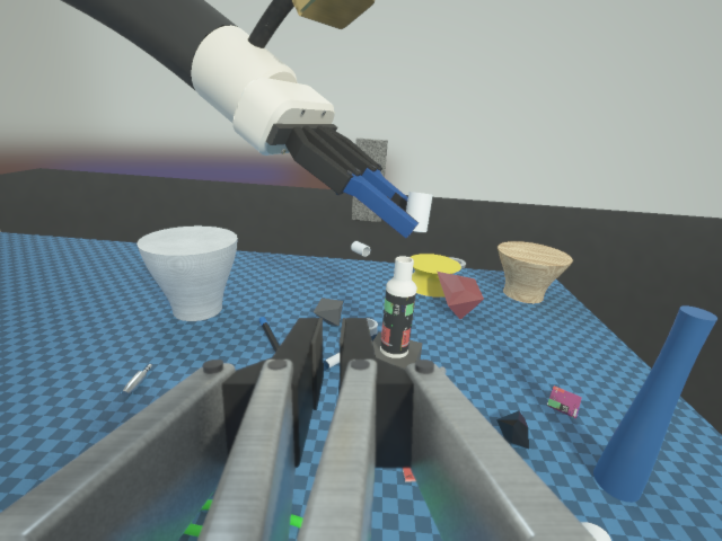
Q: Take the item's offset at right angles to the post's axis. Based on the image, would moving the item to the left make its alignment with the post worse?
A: No

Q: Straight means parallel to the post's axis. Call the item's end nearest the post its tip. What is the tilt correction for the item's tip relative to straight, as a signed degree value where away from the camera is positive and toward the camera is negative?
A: +12°
